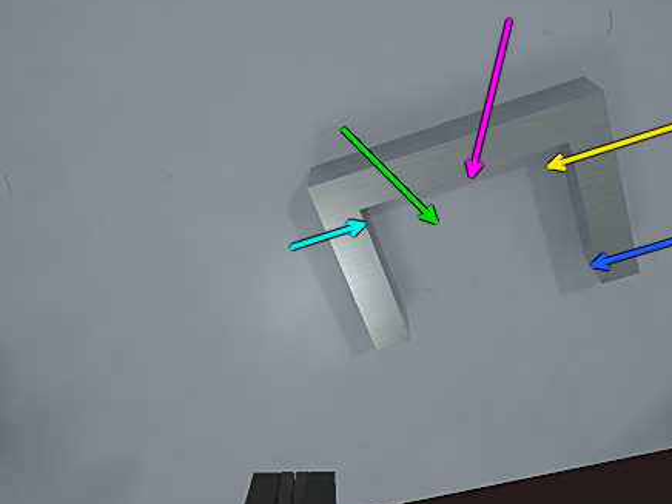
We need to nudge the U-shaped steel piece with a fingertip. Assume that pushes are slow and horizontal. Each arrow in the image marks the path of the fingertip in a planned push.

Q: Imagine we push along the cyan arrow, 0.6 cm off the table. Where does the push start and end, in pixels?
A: From (292, 246) to (362, 224)

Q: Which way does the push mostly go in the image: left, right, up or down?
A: right

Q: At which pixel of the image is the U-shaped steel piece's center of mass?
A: (467, 197)

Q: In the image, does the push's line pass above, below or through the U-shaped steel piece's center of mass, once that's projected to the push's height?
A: Through it

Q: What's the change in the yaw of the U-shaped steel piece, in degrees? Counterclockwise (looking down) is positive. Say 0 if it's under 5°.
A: 0
